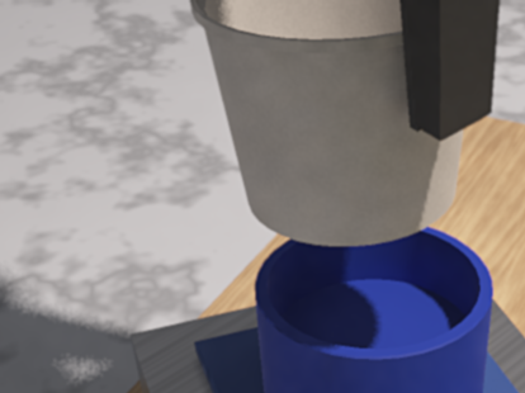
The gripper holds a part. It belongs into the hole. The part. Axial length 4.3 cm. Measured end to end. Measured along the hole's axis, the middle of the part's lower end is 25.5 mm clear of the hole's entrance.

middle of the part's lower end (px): [351, 190]
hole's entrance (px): [373, 281]
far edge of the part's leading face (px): [352, 142]
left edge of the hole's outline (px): [267, 281]
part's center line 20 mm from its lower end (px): [346, 101]
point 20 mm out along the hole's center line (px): [374, 206]
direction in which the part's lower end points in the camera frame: [0.03, 0.76, 0.65]
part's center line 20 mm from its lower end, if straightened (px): [350, 102]
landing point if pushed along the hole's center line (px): [353, 286]

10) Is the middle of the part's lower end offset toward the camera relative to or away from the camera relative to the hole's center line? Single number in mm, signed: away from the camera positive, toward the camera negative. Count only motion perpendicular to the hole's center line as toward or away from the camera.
-2.2

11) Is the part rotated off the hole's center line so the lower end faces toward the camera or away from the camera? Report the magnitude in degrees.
1 degree toward
